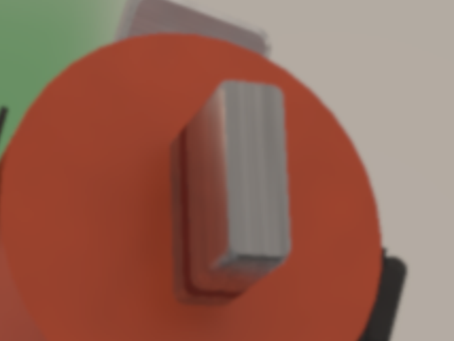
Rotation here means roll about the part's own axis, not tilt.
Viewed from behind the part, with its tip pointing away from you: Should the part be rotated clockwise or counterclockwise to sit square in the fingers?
Counterclockwise
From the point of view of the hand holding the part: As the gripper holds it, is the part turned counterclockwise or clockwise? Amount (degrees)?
Clockwise, 18 degrees
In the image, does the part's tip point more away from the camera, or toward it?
Toward
